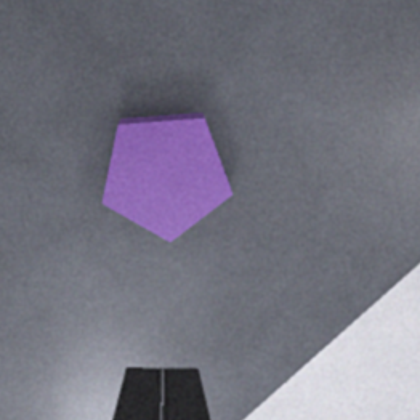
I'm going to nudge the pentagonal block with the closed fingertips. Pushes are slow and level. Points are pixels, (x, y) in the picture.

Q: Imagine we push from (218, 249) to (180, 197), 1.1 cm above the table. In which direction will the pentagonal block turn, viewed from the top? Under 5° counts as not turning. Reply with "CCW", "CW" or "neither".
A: neither
